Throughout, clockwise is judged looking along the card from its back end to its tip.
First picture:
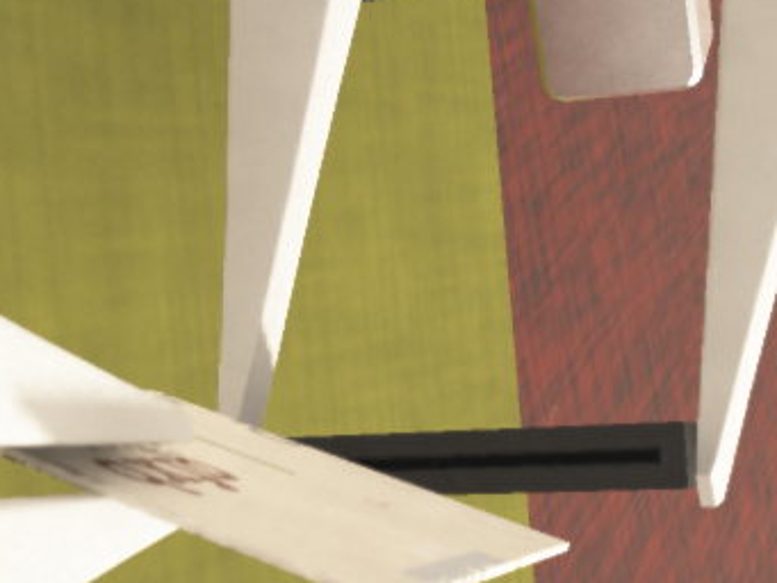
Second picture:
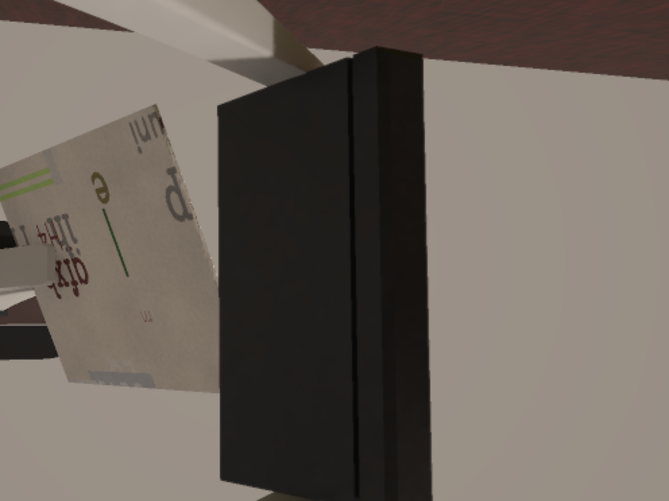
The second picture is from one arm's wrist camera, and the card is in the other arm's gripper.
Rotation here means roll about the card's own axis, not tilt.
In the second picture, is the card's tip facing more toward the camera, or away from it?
Toward
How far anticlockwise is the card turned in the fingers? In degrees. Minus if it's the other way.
-22
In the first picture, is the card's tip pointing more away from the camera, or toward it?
Away
